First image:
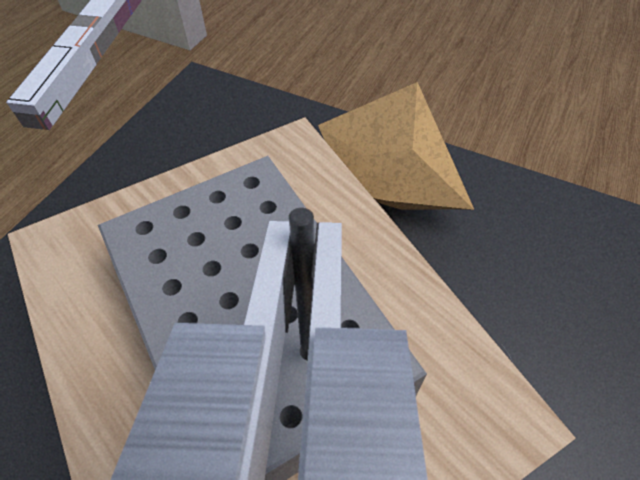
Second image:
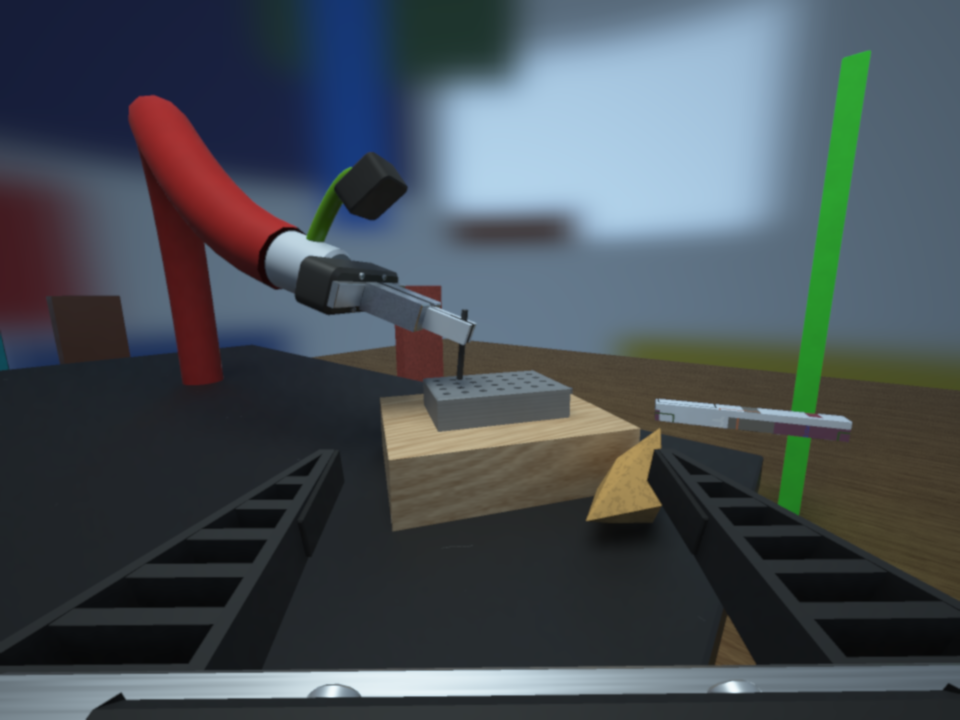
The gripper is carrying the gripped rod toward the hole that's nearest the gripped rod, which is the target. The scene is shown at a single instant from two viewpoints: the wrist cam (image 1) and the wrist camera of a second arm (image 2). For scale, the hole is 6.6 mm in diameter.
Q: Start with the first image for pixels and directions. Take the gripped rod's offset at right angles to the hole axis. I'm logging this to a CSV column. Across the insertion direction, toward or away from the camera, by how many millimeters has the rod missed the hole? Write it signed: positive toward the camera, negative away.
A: 1
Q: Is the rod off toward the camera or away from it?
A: toward
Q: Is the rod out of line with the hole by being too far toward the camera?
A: Yes
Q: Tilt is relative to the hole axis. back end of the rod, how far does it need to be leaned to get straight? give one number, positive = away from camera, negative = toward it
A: -6°
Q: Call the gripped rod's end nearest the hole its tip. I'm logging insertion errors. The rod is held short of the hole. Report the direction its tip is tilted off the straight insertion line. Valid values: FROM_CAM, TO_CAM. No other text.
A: TO_CAM
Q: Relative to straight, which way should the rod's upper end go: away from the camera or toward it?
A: Its upper end should go toward the camera.
